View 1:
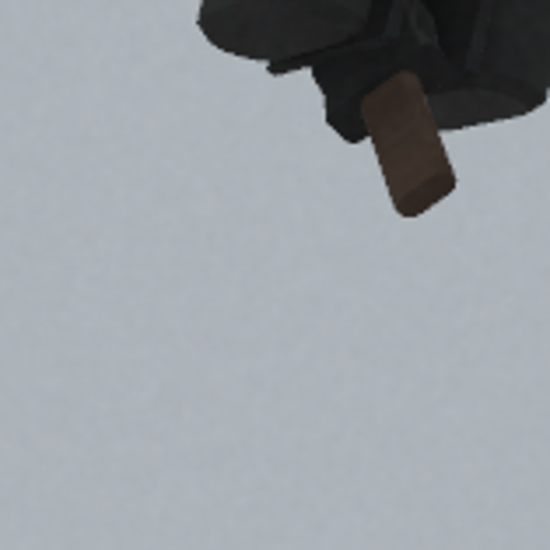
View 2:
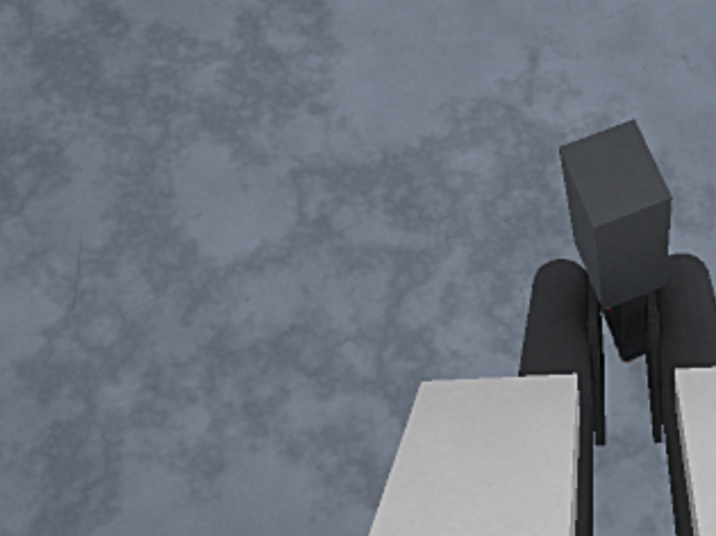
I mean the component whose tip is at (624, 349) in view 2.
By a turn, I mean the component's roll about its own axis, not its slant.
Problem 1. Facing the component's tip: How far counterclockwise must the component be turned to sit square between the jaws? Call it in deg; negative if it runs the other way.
19.6

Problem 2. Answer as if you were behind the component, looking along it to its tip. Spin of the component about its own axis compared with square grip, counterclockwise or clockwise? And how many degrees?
Counterclockwise, 19.6°
